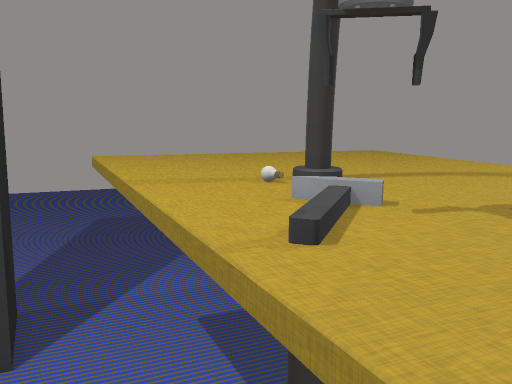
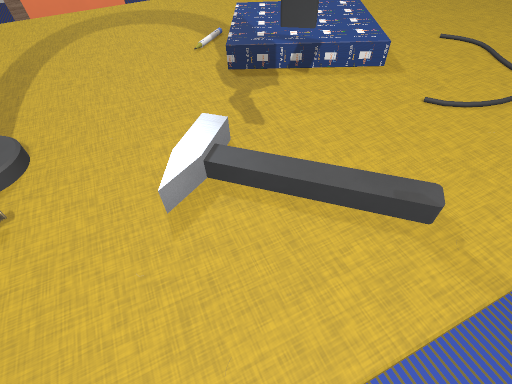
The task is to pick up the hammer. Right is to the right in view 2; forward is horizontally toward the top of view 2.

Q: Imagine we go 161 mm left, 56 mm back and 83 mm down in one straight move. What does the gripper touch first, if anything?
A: Nothing
